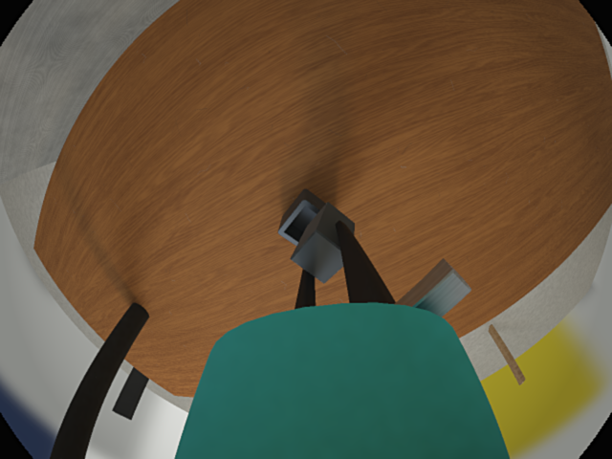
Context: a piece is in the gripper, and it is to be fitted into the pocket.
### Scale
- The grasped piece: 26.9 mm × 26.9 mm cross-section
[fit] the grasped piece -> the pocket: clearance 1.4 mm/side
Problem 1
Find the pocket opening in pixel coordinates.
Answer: (308, 229)

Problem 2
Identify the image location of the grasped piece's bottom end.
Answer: (330, 224)

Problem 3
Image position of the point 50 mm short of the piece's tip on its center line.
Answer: (320, 257)

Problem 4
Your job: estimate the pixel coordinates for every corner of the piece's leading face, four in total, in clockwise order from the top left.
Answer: (328, 202), (353, 222), (333, 243), (309, 225)

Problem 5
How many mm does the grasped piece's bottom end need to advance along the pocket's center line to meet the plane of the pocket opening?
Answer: 6 mm

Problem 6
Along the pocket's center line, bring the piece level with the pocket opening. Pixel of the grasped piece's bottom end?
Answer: (330, 220)

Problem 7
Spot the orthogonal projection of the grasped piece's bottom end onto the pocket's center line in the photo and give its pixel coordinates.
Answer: (308, 232)

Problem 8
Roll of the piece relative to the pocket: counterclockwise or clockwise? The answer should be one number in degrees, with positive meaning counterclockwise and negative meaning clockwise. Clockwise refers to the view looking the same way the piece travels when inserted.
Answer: 2

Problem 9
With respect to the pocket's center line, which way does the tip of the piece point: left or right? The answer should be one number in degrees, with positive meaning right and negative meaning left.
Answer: 12

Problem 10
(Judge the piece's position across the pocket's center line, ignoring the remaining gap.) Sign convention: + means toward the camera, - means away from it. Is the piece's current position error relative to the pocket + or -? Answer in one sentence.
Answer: The error is +.

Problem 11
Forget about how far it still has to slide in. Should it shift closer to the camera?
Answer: No

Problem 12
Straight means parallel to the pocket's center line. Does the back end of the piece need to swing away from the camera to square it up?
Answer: Yes

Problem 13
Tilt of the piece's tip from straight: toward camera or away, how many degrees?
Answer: Away, 2°
